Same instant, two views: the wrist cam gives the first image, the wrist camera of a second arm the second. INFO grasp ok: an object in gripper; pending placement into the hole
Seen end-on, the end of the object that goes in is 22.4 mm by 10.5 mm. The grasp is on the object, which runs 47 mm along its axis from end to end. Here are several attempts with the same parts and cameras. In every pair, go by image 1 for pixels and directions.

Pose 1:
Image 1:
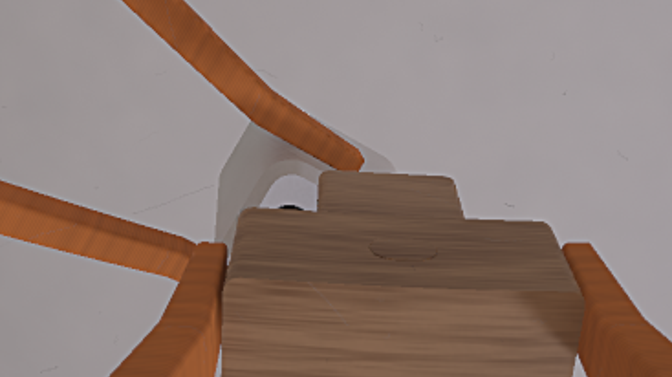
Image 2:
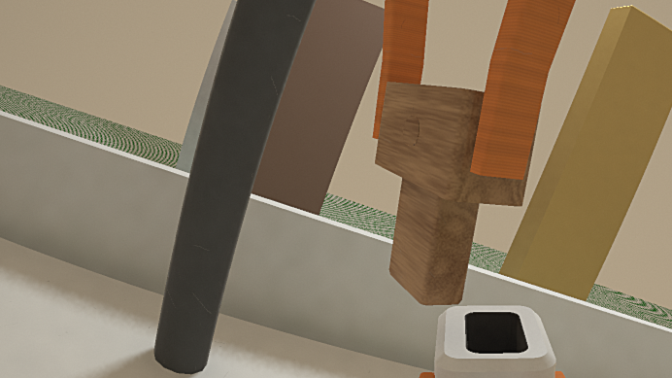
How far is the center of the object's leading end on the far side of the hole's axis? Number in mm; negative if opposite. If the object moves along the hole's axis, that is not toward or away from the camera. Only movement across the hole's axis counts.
-11.1
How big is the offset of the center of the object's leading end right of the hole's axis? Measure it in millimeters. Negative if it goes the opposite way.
13.5
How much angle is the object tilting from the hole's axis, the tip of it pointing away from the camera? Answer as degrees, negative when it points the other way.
-6
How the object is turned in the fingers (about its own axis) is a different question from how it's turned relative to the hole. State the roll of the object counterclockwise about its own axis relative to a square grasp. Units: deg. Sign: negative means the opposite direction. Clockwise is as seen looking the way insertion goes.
-3

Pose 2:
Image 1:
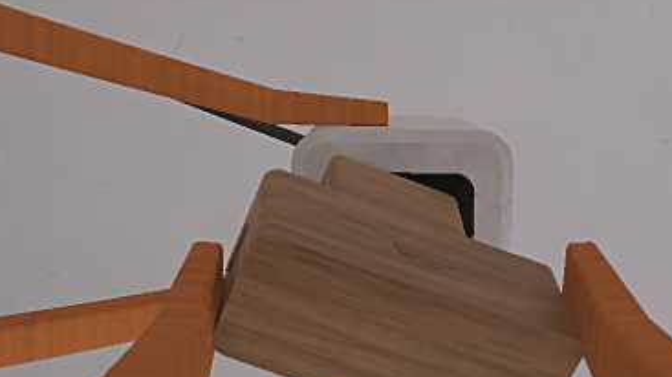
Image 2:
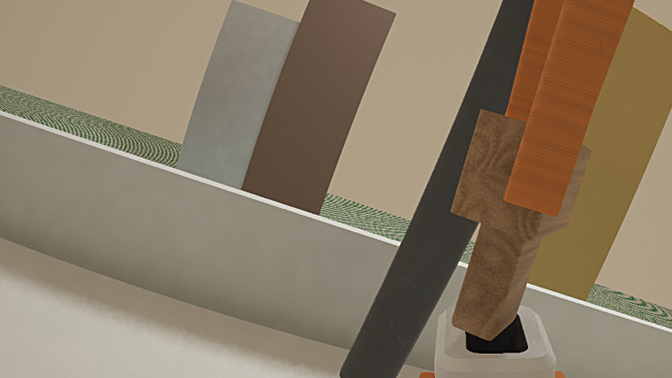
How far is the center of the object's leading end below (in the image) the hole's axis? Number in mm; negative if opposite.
-2.8
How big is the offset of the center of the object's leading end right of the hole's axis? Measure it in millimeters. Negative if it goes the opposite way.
-2.1
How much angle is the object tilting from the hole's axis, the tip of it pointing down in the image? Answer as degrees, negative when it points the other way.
-16
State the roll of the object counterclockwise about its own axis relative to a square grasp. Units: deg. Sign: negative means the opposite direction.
-22

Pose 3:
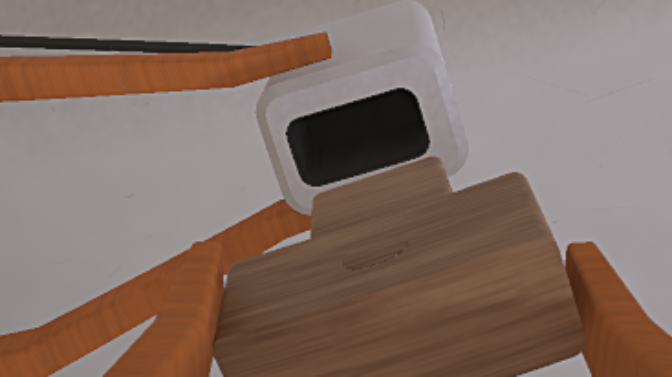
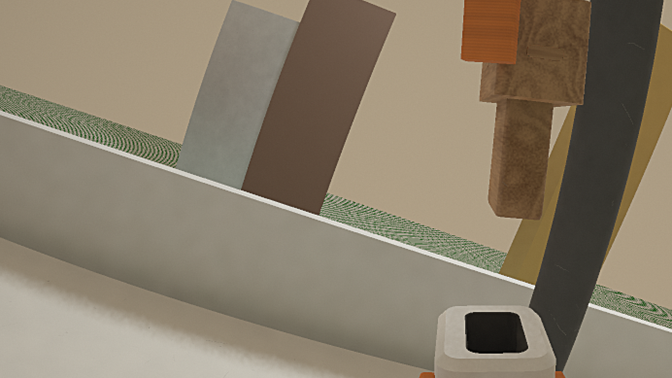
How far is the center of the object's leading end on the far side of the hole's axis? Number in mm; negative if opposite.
2.5
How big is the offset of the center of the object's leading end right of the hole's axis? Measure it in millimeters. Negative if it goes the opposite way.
5.2
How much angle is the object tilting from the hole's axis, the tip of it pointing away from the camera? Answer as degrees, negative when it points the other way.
-4
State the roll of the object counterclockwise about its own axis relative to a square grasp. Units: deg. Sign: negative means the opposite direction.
20

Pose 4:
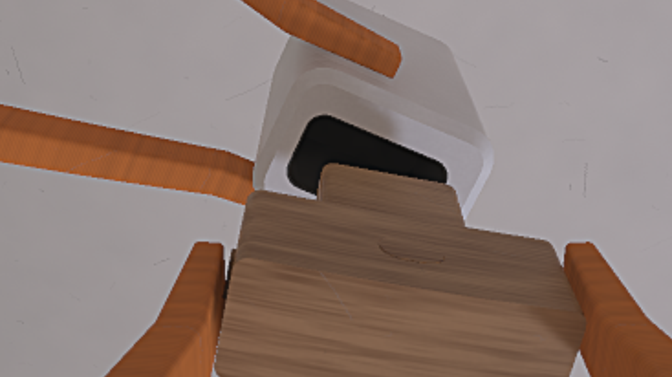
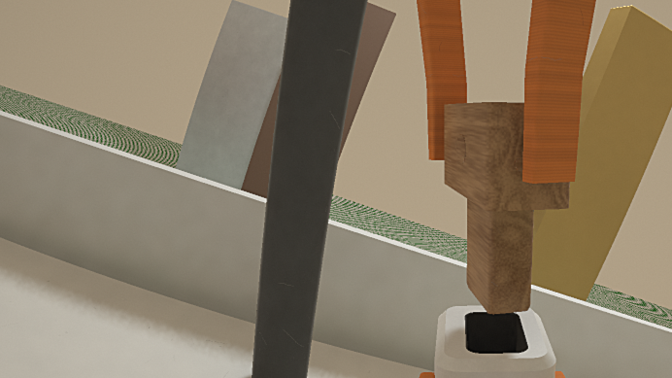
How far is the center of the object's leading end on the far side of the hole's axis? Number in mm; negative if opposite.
2.0
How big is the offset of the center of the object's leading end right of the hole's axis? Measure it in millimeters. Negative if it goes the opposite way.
2.4
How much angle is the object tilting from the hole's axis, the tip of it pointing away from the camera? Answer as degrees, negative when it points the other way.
0
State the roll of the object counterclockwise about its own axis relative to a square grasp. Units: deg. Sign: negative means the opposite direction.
-11
